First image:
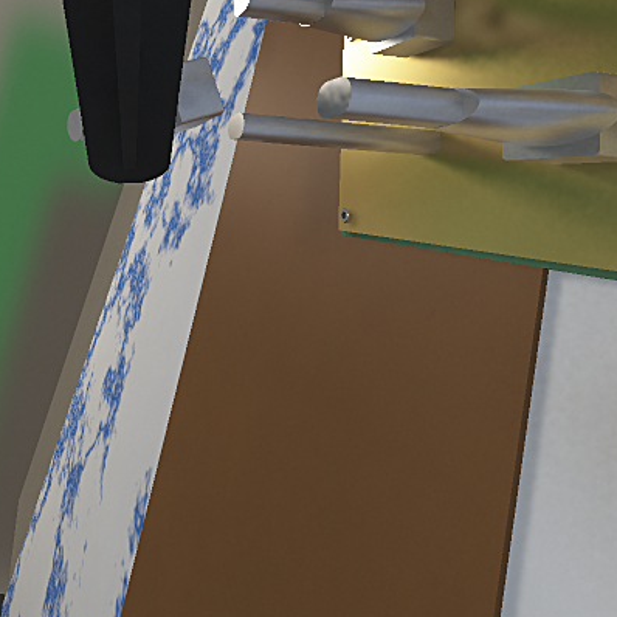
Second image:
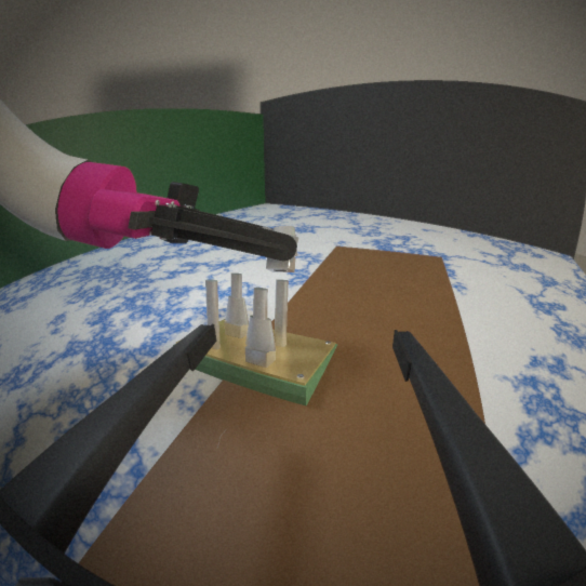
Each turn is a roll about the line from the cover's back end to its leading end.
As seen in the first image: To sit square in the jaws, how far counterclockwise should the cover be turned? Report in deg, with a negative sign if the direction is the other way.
24

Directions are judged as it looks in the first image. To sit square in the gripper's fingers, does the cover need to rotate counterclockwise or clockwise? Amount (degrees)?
24 deg counterclockwise

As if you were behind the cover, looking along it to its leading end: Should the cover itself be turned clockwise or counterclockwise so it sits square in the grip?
Counterclockwise

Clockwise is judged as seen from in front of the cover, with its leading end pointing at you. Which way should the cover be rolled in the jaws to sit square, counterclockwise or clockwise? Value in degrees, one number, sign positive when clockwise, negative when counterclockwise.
24
